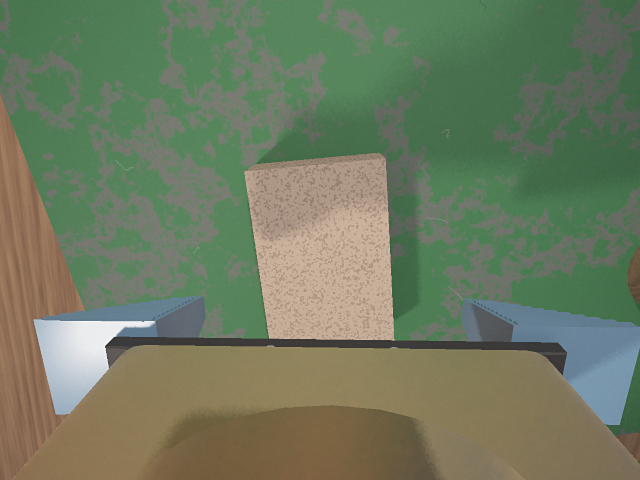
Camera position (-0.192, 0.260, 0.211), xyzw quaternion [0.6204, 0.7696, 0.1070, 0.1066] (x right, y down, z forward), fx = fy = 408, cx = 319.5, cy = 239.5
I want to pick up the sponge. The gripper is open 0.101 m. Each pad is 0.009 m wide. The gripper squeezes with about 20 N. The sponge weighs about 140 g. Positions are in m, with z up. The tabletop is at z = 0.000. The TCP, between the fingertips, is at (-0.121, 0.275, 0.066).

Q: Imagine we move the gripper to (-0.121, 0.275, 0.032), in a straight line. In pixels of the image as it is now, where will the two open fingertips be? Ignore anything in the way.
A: (226, 273) and (440, 275)

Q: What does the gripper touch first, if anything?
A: Nothing
